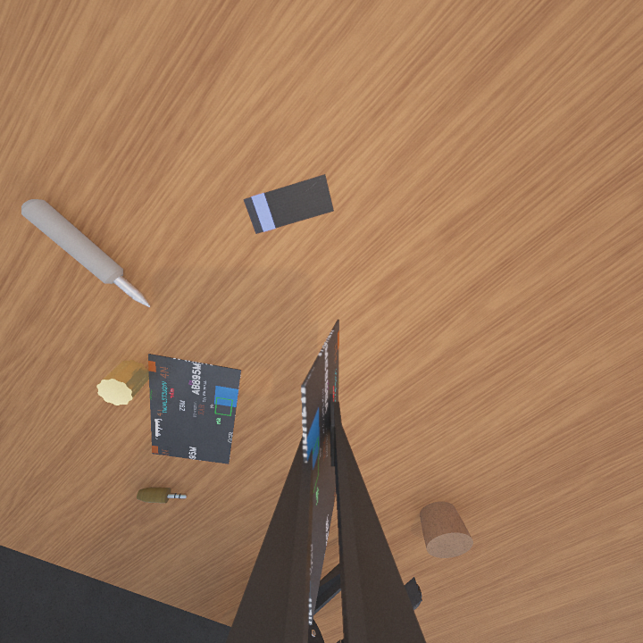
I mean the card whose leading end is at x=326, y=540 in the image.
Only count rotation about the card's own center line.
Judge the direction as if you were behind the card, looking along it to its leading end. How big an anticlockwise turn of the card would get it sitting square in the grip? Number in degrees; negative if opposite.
11.6

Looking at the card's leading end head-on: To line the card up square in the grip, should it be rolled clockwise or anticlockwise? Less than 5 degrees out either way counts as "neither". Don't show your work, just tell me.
Clockwise
